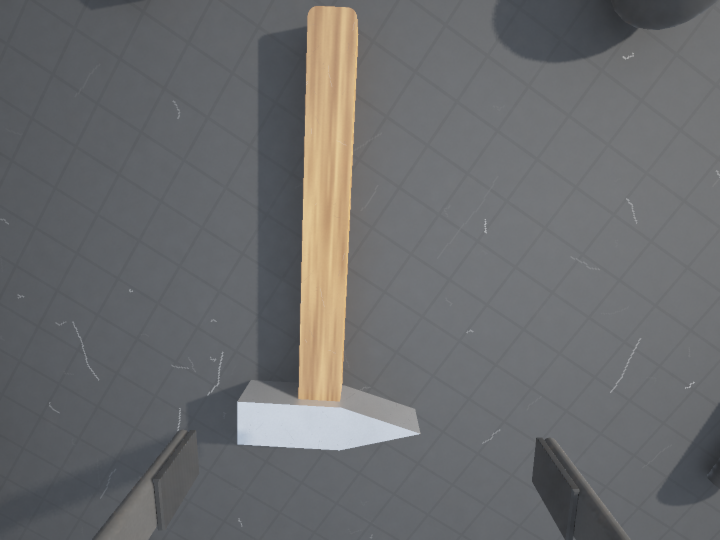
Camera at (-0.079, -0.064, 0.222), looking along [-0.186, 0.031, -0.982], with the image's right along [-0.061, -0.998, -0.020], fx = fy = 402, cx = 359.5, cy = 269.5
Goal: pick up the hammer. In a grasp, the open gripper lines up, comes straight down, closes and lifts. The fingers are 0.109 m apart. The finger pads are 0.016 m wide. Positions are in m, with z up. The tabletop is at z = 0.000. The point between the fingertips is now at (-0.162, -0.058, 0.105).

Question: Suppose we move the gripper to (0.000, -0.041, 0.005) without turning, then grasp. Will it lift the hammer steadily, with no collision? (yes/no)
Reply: no

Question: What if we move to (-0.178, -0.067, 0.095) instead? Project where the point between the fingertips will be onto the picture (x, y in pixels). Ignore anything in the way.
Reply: (390, 475)

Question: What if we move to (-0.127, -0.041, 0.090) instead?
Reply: (308, 338)

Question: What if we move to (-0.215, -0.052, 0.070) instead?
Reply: (358, 513)

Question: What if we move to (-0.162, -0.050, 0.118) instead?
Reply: (334, 485)

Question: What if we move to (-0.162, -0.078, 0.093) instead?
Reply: (421, 432)

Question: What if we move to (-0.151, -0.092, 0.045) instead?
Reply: (437, 348)

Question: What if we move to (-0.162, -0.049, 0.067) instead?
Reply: (341, 398)

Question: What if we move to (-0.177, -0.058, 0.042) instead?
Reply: (366, 399)
